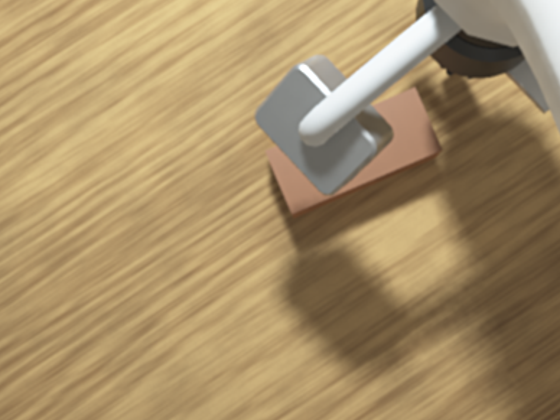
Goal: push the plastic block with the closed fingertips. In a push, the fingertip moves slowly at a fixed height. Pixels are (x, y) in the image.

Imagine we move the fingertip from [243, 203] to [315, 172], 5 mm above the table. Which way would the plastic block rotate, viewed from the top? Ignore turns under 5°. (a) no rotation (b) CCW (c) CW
a
